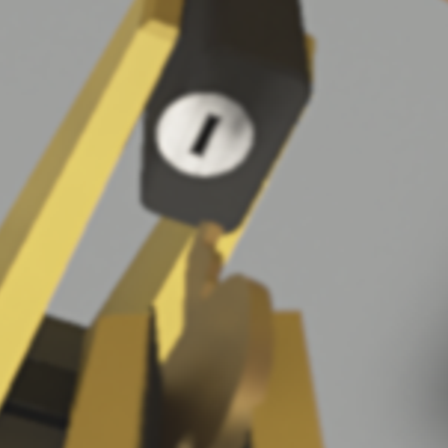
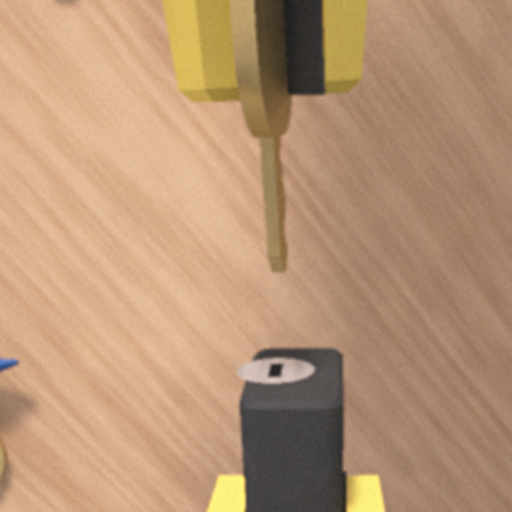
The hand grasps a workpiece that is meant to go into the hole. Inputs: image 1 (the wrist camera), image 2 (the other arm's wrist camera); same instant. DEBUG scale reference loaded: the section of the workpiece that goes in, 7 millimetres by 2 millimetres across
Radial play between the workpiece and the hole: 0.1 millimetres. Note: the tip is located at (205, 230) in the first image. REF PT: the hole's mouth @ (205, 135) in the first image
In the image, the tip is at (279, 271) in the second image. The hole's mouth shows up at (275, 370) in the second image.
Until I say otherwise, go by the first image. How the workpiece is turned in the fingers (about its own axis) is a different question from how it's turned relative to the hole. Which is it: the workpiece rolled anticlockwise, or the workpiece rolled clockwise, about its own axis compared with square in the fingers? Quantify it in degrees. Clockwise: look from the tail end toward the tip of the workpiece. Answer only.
32 deg clockwise
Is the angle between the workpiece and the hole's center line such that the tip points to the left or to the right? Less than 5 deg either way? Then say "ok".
ok
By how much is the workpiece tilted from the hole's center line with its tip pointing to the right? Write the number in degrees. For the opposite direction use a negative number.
1
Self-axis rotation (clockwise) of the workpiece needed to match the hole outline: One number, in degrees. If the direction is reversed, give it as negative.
-6
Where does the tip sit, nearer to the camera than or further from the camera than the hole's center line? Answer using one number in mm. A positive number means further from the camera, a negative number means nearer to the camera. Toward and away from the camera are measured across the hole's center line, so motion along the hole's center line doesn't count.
4
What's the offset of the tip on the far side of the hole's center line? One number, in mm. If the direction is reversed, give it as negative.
4
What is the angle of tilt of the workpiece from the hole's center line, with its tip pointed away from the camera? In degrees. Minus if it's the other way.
1
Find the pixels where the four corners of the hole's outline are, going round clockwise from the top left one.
(207, 111), (222, 116), (202, 158), (187, 153)
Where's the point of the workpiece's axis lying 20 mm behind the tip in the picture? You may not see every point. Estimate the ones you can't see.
(201, 327)
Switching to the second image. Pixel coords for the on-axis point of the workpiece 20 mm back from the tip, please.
(270, 128)
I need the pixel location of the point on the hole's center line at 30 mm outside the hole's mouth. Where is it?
(268, 179)
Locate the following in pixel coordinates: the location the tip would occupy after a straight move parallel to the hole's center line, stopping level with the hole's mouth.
(282, 377)
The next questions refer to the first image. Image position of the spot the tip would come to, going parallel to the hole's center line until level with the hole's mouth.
(204, 158)
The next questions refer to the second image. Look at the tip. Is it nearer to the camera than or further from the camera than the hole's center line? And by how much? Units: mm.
4 mm nearer
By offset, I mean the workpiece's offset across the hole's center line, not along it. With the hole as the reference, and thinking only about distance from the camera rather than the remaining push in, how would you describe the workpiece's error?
Closer to the camera than the target
